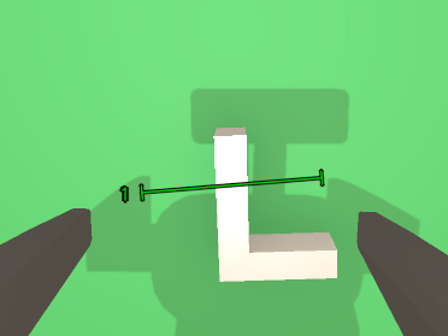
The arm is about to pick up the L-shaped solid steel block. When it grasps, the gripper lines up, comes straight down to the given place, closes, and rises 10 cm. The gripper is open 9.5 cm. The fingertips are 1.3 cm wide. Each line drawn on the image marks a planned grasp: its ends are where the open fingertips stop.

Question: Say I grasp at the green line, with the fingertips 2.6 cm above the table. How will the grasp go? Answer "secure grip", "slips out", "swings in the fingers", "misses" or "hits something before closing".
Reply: misses
